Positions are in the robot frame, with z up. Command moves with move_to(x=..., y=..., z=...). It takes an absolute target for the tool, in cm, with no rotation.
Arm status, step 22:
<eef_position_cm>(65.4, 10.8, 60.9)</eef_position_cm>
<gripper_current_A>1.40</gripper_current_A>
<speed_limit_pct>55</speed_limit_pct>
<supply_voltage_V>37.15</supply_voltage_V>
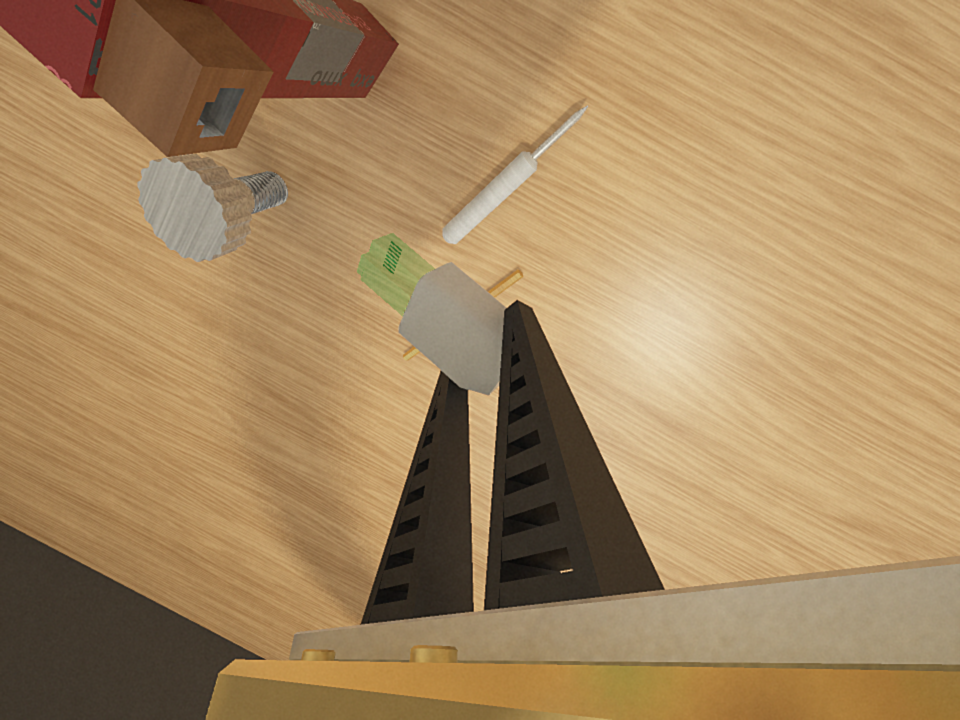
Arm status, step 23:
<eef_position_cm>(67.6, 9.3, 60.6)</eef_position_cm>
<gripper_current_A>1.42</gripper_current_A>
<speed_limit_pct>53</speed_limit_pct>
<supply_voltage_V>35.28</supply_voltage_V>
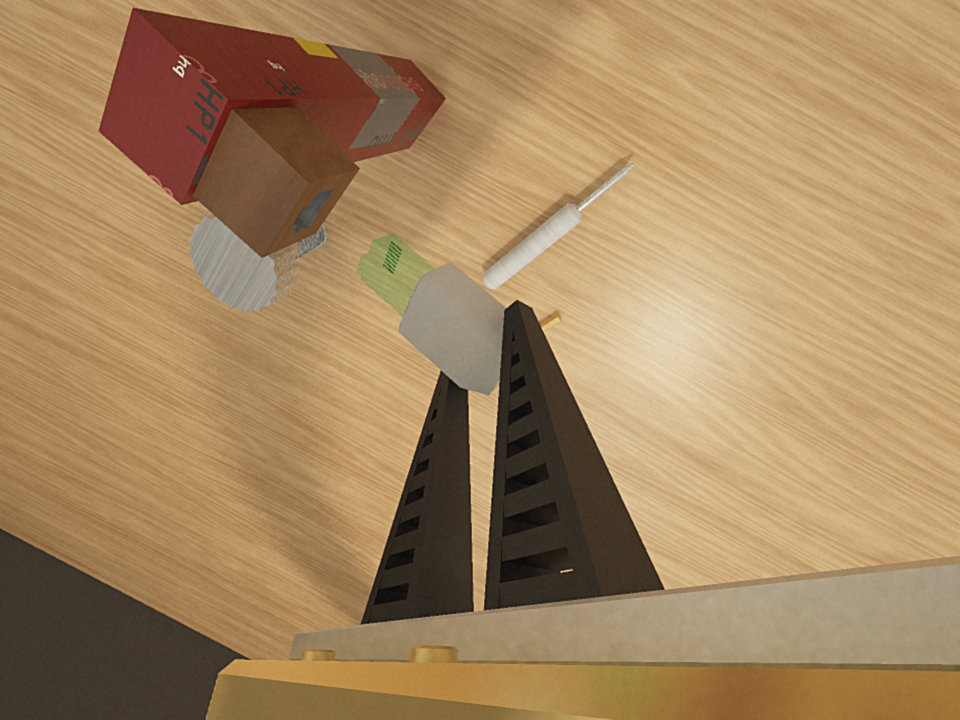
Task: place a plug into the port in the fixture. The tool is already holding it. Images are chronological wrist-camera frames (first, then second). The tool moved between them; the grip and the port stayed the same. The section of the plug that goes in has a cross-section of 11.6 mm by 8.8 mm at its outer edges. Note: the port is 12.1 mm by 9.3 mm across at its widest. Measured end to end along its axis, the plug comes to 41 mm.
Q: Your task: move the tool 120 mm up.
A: move_to(x=67.6, y=9.3, z=72.6)
